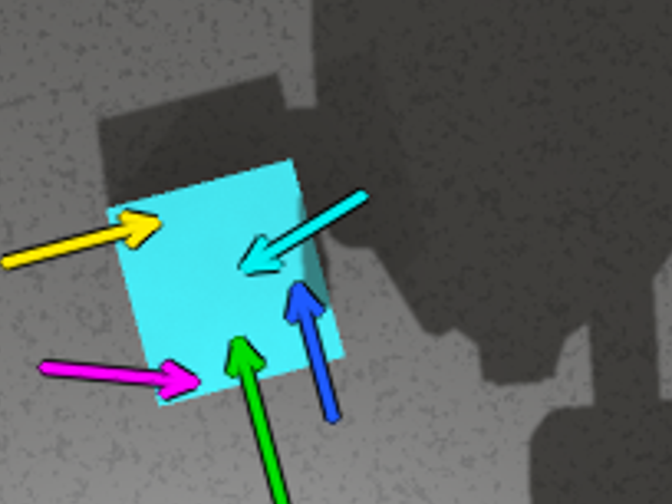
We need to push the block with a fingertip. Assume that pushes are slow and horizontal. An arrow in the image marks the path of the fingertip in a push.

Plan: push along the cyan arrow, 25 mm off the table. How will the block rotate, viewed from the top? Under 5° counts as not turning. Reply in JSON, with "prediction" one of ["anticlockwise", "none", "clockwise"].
{"prediction": "none"}
